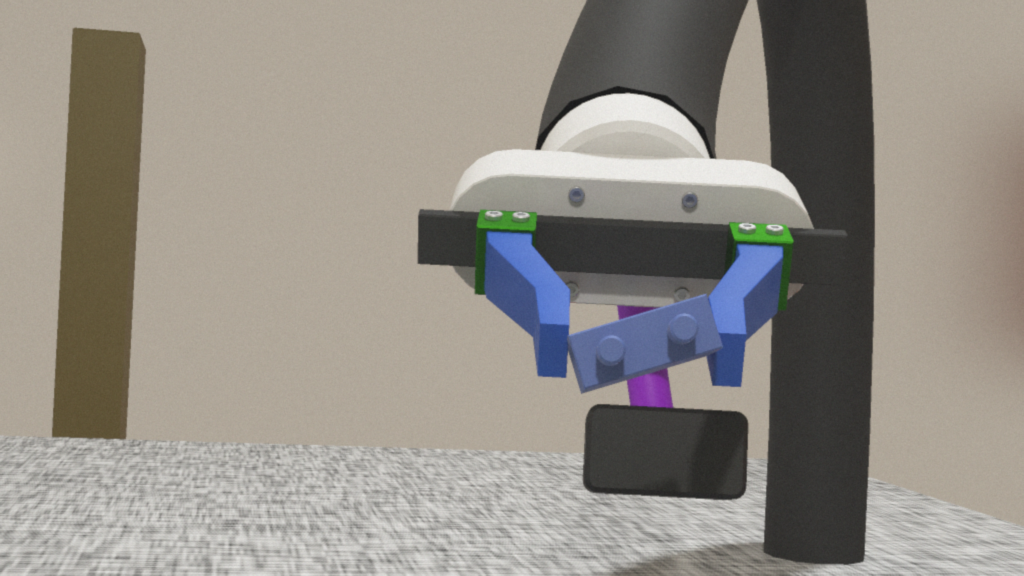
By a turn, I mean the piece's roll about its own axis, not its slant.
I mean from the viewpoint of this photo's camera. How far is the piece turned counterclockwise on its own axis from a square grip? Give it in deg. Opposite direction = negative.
20
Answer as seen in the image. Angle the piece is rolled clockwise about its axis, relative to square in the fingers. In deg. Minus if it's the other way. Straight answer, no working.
-20
